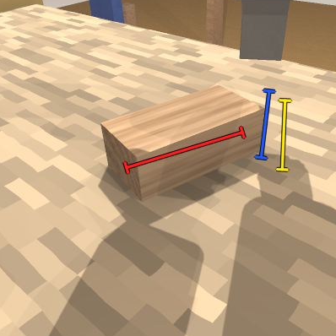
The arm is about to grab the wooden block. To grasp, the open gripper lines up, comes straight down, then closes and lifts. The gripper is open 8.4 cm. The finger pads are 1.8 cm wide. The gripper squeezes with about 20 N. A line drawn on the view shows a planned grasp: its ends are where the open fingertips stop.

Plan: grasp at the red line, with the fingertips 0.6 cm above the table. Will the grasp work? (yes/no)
no
